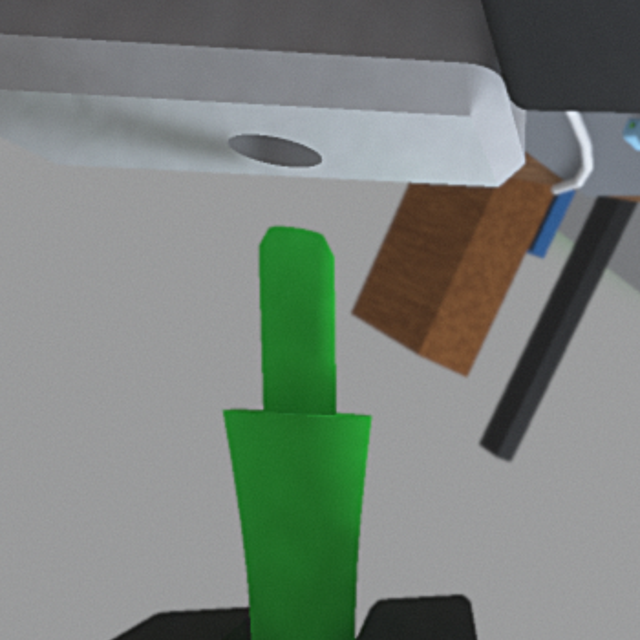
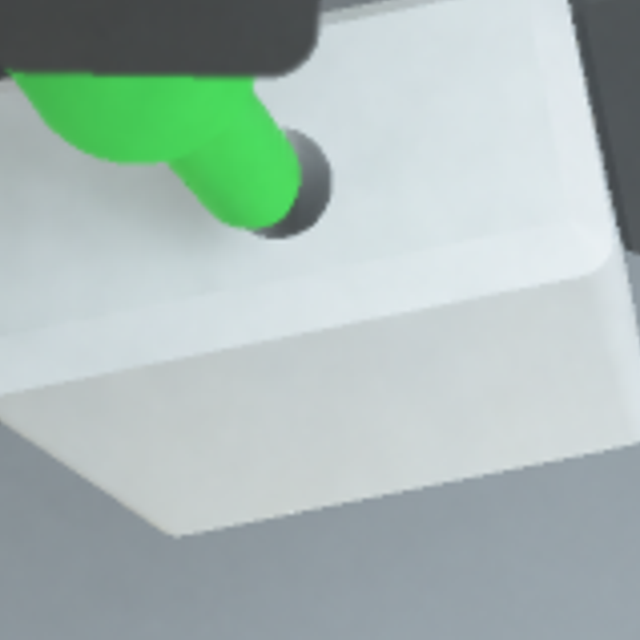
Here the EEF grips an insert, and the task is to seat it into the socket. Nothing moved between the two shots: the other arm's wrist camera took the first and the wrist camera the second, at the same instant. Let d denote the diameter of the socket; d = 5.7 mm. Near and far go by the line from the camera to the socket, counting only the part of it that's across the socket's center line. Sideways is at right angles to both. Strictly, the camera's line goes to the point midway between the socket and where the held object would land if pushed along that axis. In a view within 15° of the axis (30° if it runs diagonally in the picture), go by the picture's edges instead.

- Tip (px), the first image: (296, 232)
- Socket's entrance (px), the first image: (276, 151)
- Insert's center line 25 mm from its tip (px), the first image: (303, 565)
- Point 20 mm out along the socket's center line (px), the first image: (287, 444)
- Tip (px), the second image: (258, 188)
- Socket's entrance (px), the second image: (277, 183)
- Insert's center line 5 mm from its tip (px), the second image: (217, 136)
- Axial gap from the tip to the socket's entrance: 4.6 mm
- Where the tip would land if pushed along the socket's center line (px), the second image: (288, 233)
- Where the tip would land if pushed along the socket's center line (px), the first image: (294, 166)
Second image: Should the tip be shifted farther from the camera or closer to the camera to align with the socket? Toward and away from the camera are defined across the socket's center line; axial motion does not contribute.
Farther
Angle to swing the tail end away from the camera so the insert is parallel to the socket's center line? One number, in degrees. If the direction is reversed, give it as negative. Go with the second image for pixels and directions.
1
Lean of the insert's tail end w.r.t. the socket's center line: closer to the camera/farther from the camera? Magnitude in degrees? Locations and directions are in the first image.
Farther, 2°
